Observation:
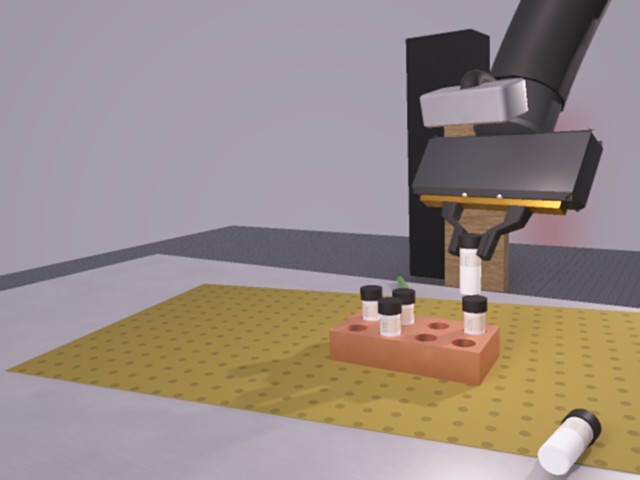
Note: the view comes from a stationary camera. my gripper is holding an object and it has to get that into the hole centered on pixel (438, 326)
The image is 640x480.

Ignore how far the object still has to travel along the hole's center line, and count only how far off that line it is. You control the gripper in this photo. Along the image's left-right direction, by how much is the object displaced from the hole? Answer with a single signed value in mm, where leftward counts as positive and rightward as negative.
-26.8 mm

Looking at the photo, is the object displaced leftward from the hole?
No
